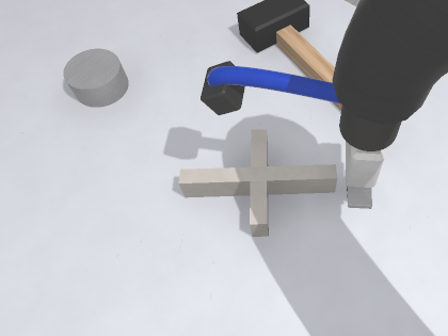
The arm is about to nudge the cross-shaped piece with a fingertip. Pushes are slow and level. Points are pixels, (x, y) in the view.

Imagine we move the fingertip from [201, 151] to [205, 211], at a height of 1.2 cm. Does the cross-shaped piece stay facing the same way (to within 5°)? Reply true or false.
false
